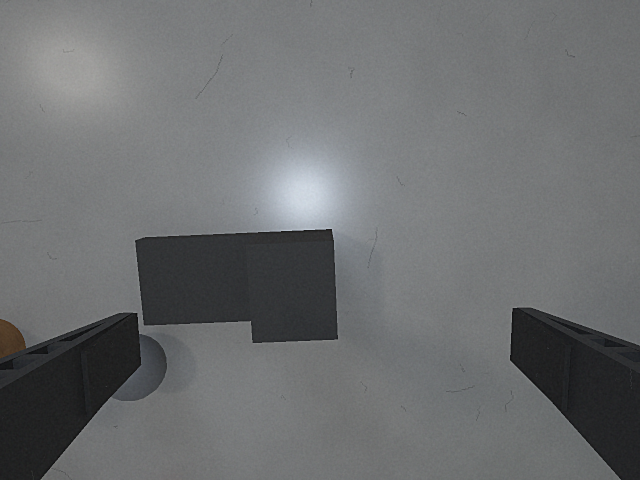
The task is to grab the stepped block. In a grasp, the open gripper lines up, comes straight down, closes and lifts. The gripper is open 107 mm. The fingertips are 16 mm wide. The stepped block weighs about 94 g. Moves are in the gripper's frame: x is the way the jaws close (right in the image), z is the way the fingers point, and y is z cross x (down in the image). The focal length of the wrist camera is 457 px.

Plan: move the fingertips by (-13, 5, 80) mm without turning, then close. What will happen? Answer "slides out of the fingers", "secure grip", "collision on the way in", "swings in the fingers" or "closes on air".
secure grip

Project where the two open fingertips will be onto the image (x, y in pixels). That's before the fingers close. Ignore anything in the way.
(181, 288) and (412, 285)

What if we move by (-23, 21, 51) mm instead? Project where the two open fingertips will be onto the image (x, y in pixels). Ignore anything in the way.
(137, 344) and (400, 341)

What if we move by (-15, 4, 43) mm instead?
(146, 308) and (425, 304)
